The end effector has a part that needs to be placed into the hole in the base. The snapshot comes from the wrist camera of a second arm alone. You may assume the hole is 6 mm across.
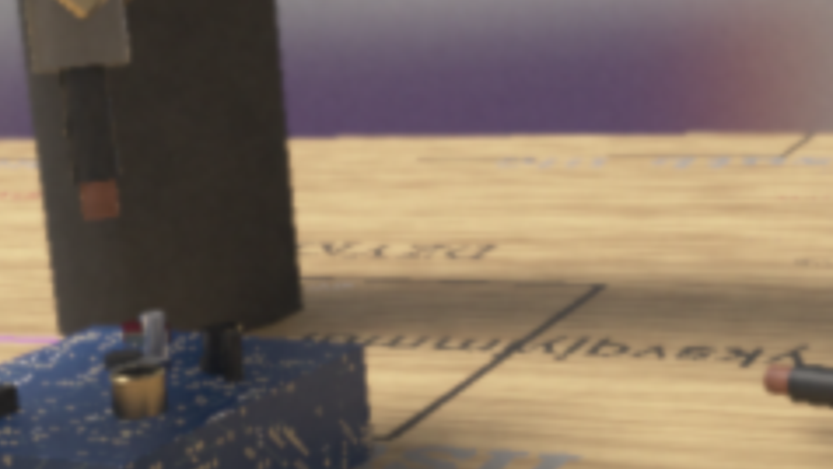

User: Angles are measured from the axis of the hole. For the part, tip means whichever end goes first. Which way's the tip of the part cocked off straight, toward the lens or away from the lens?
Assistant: Toward
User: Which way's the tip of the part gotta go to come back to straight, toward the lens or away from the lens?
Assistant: Away
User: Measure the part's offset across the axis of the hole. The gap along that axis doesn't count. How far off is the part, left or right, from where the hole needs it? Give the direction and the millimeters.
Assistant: 2.5 mm left
